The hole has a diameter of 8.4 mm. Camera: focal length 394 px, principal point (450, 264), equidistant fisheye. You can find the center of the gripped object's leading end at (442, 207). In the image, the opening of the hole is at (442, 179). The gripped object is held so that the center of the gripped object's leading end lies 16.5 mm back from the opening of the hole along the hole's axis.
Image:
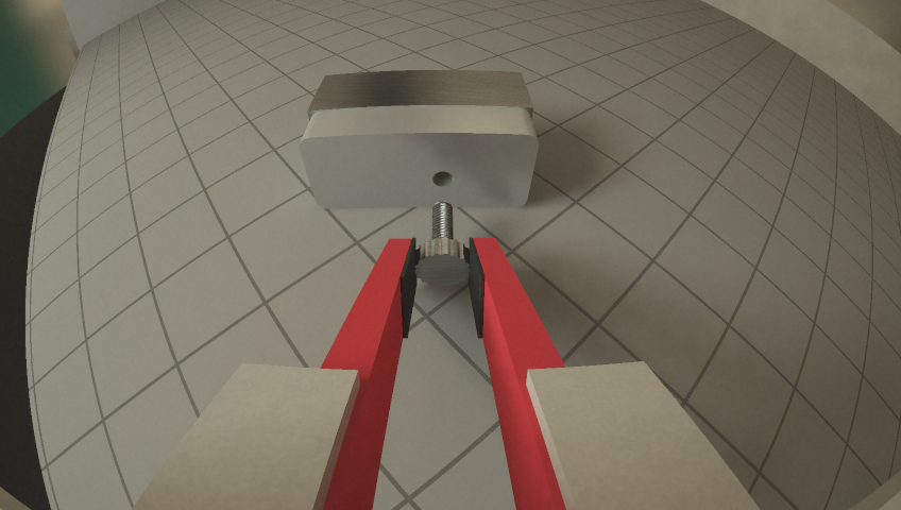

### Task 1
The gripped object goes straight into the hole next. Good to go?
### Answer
Yes. It's lined up and straight, so slide it straight in.
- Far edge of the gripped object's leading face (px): (442, 214)
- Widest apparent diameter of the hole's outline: 20 px
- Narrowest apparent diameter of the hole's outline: 15 px
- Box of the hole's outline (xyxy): [432, 171, 452, 186]
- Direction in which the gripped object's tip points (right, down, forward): [-0.01, -0.81, 0.59]
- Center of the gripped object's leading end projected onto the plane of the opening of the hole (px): (442, 179)
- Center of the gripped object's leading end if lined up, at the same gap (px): (442, 207)
